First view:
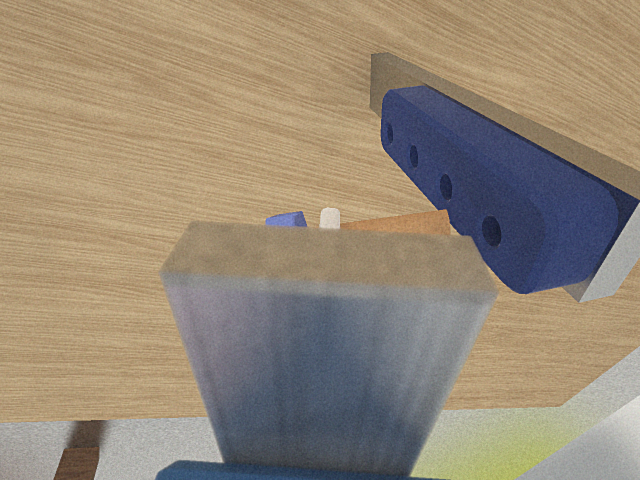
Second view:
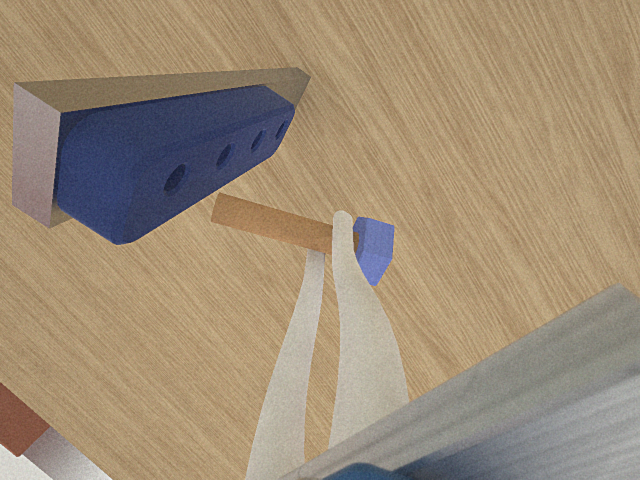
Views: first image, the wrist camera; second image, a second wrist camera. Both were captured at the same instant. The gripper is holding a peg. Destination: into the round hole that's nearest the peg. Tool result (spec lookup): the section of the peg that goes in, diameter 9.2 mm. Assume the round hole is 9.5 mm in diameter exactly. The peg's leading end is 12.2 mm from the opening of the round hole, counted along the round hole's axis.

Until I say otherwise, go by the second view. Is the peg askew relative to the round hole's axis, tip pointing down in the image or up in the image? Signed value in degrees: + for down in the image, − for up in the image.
18

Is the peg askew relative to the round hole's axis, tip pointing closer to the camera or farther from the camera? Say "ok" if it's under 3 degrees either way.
closer

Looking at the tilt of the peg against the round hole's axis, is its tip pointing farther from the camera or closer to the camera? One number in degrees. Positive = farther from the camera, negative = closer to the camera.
-8

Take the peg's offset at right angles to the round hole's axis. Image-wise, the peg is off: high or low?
Low

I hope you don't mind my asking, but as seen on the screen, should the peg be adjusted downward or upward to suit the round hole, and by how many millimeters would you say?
Upward, 0.7 mm

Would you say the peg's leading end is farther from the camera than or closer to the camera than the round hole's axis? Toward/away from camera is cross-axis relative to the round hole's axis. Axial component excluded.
farther

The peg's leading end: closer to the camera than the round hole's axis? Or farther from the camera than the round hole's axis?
farther

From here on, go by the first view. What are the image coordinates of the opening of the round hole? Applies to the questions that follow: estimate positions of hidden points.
[488, 231]

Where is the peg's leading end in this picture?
[447, 224]

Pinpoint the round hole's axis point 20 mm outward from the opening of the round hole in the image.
[425, 243]

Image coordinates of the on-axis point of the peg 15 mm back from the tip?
[396, 231]

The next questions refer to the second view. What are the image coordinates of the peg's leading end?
[215, 207]

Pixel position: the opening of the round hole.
[177, 179]

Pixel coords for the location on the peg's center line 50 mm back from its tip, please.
[369, 250]

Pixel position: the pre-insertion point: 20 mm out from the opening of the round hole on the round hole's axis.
[236, 218]

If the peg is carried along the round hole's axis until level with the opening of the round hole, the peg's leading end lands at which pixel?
[181, 184]

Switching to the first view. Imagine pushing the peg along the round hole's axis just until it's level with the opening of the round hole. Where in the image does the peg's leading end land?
[485, 217]
